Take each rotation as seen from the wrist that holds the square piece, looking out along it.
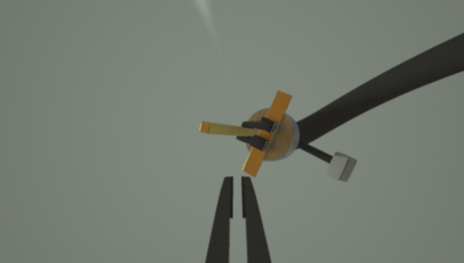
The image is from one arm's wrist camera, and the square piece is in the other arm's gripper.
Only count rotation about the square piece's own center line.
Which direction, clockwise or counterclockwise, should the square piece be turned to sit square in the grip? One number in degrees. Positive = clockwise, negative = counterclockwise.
-10.1
